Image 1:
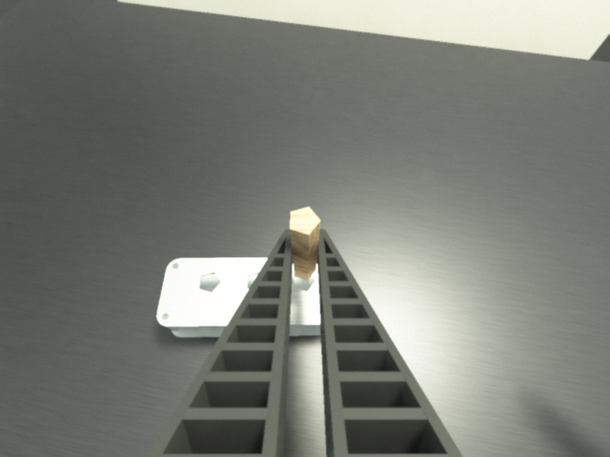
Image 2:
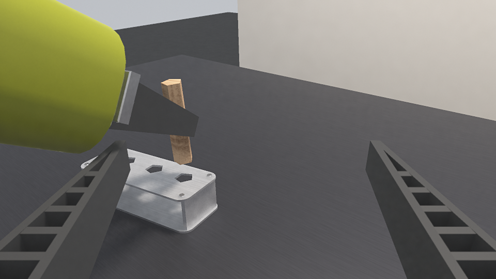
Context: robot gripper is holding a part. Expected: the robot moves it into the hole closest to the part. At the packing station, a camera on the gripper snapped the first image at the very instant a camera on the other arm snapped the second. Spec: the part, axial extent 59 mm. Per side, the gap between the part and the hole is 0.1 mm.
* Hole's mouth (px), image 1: (303, 281)
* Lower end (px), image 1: (304, 269)
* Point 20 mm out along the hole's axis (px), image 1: (304, 267)
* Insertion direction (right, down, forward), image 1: [-0.02, 0.52, 0.86]
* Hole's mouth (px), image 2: (184, 177)
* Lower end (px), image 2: (183, 160)
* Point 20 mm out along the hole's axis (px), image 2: (181, 153)
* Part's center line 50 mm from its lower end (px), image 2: (173, 95)
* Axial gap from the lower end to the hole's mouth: 13.6 mm
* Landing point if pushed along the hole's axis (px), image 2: (185, 176)
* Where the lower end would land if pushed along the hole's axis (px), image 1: (303, 278)
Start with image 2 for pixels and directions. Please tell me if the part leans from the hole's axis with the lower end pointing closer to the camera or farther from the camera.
Farther
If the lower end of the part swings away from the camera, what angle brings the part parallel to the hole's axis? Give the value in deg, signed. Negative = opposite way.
-2
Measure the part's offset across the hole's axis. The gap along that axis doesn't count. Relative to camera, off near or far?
Far
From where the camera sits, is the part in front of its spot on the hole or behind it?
behind
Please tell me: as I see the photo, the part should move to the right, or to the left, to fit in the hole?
To the left
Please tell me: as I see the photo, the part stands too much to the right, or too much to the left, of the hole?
Too much to the right
